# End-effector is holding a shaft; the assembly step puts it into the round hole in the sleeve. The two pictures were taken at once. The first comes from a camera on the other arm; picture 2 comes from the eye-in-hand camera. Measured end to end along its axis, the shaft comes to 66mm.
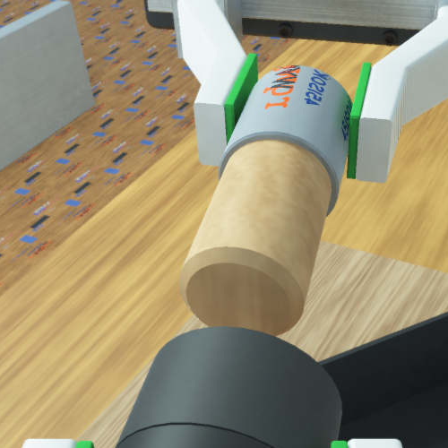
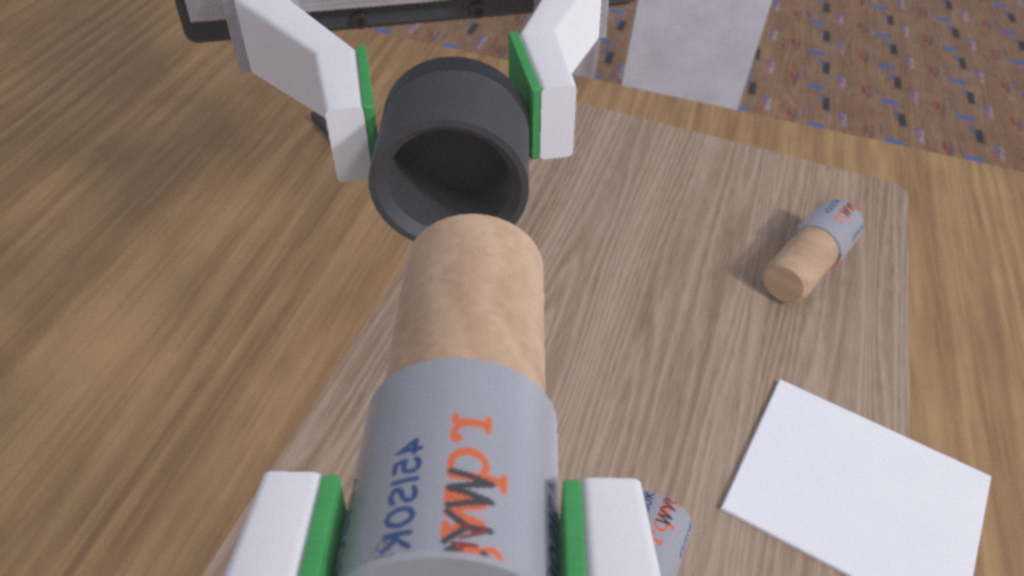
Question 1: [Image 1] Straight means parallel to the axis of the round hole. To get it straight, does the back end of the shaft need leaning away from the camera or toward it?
Away from the camera
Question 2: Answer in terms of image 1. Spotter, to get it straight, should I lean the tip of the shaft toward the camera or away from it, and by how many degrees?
Toward the camera, 3°
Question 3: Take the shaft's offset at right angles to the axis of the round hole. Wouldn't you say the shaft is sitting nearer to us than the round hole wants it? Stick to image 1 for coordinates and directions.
No
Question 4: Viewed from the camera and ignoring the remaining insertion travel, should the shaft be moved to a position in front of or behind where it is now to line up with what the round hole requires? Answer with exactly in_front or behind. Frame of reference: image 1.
in_front
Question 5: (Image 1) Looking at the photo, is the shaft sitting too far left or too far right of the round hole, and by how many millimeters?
Too far left, 6 mm
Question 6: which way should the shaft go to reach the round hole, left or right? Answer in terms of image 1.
right
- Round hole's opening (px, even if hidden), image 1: (244, 397)
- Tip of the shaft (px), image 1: (238, 303)
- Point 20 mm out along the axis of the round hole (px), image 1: (269, 312)
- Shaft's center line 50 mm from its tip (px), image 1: (288, 150)
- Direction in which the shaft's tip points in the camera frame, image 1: [-0.20, 0.66, -0.72]
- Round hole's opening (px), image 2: (448, 189)
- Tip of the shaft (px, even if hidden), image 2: (475, 262)
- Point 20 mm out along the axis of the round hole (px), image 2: (441, 256)
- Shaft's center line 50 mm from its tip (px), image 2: (455, 502)
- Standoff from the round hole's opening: 22 mm
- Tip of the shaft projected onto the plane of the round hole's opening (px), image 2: (480, 189)
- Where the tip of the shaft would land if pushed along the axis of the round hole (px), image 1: (207, 392)
